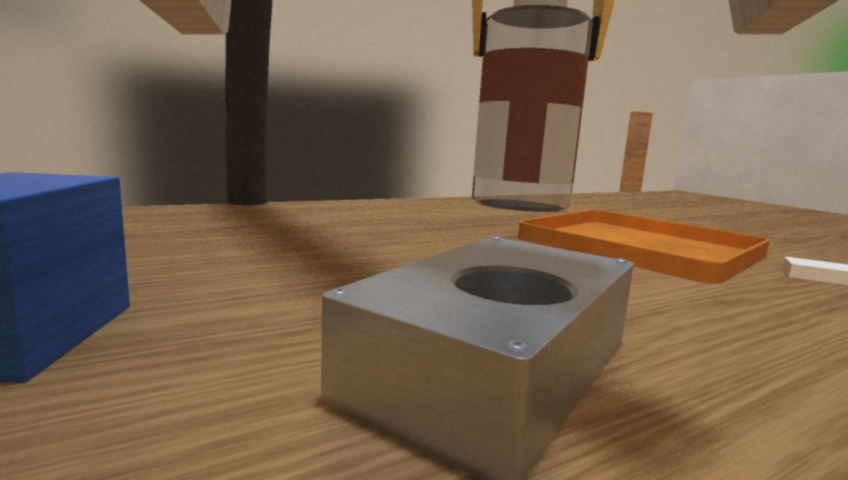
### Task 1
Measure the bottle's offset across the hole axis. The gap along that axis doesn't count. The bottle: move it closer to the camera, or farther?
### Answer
Closer
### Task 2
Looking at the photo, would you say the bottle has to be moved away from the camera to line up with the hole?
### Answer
No
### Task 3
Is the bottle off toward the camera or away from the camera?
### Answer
away from the camera
